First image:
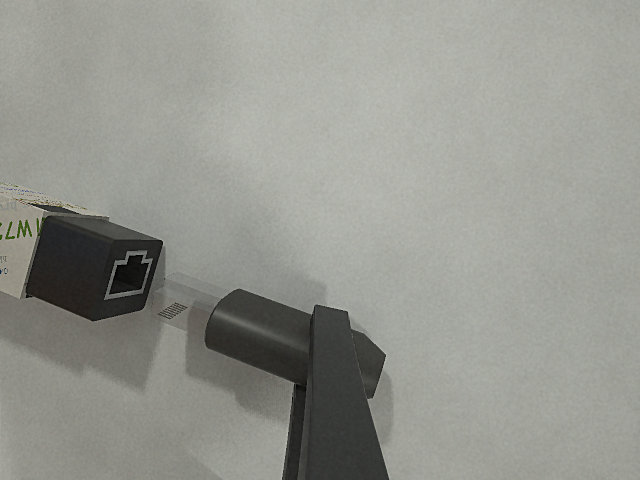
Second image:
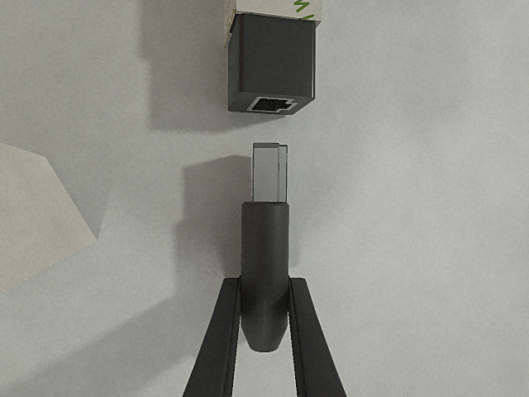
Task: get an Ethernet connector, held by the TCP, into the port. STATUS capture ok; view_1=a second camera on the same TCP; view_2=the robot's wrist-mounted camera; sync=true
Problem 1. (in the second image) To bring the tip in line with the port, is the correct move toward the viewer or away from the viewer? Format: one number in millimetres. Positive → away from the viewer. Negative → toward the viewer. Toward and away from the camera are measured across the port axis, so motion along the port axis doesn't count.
0.3
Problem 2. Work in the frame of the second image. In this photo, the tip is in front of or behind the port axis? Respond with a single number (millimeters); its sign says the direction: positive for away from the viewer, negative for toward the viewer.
-0.3
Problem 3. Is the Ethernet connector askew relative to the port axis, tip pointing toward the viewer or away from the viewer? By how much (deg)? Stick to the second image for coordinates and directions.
1° toward
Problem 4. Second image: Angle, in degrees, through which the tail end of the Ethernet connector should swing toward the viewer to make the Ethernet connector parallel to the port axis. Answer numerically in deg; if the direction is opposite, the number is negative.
1
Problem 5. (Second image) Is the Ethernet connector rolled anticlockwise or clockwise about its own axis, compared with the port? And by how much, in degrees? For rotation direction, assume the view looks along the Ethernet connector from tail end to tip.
14° anticlockwise
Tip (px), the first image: [166, 295]
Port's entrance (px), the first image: [129, 277]
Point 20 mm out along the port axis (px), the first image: [201, 305]
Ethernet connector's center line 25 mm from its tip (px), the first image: [262, 331]
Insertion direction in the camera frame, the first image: [-0.93, -0.30, 0.21]
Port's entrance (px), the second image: [268, 105]
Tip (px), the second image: [266, 145]
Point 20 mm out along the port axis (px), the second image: [268, 180]
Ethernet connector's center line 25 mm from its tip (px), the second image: [265, 240]
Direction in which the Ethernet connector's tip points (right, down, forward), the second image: [0.01, -1.00, -0.02]
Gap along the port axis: 10.7 mm
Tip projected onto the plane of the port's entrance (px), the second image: [266, 104]
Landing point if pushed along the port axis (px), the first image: [128, 280]
